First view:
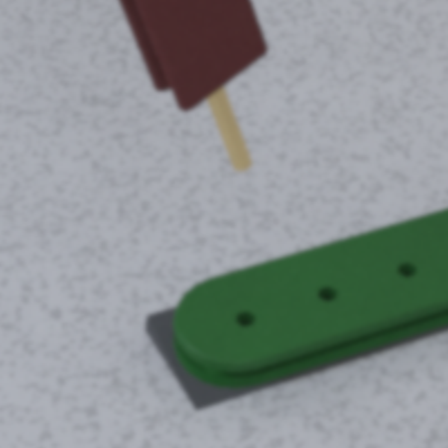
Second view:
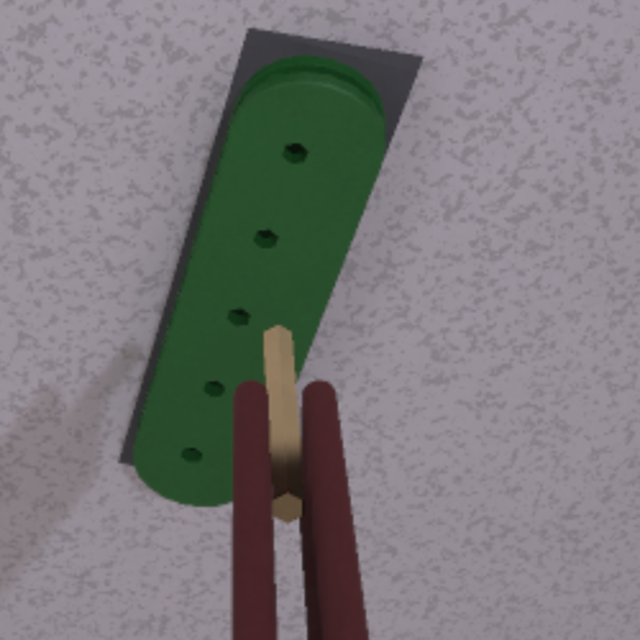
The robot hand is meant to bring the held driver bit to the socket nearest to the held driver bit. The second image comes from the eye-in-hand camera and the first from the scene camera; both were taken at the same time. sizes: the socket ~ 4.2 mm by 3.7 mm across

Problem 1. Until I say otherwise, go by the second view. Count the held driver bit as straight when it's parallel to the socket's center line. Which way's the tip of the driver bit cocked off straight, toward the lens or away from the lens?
Away
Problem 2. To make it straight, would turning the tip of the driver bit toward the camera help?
Yes
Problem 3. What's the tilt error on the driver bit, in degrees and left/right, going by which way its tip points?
4° left
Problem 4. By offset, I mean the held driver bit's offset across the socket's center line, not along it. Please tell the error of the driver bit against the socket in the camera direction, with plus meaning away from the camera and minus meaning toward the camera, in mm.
-1.6 mm
